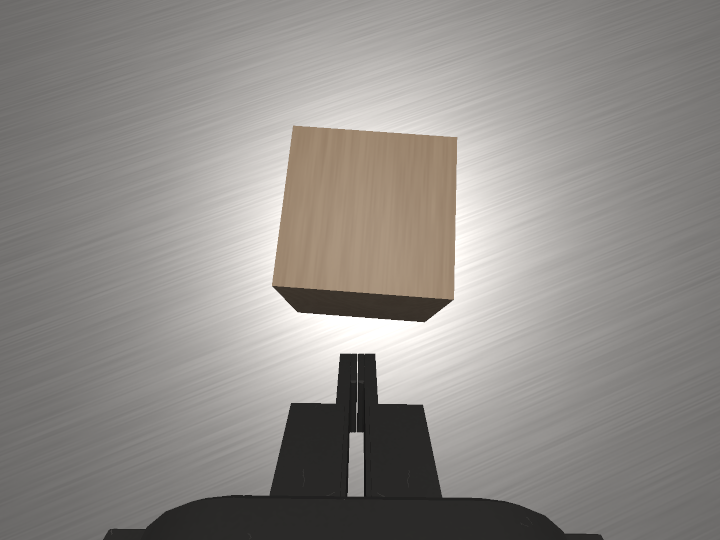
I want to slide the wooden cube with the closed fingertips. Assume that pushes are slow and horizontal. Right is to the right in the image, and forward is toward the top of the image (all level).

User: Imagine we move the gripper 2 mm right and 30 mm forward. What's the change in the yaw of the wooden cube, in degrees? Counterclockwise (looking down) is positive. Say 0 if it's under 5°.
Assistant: 0

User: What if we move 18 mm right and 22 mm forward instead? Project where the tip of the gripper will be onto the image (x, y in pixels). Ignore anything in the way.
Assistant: (411, 307)

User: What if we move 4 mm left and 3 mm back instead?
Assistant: (345, 388)
